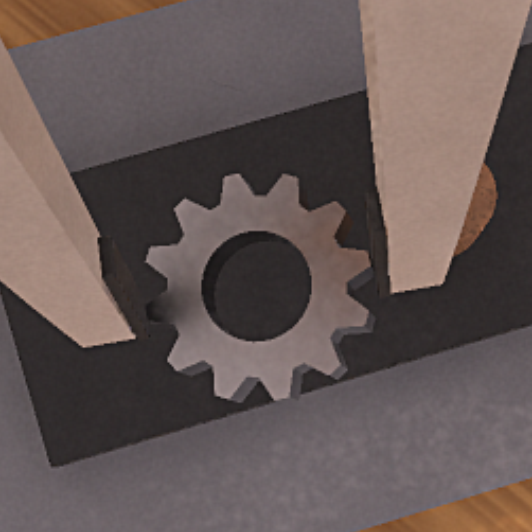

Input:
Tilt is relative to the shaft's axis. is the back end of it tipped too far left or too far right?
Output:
left

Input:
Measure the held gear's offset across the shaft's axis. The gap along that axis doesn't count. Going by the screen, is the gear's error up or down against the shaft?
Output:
The error is down on the screen.

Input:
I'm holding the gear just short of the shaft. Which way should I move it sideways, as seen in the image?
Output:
Right.

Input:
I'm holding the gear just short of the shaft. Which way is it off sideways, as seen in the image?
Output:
Left.

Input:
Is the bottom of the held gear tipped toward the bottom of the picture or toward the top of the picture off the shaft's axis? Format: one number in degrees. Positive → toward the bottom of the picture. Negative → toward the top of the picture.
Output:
1
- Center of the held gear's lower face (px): (267, 294)
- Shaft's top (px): (448, 194)
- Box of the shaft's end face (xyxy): [401, 147, 496, 241]
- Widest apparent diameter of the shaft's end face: 96 px
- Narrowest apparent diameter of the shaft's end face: 94 px
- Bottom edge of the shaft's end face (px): (449, 241)
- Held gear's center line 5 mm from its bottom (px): (260, 288)
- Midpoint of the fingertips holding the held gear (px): (262, 300)
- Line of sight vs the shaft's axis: 12°
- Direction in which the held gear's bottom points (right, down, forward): [0.09, 0.09, 0.99]

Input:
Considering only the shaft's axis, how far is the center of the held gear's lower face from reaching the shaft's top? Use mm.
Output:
Hard to tell when looking along the axis: probably 0 to 20 mm. A side view would settle it.
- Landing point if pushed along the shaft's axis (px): (270, 306)
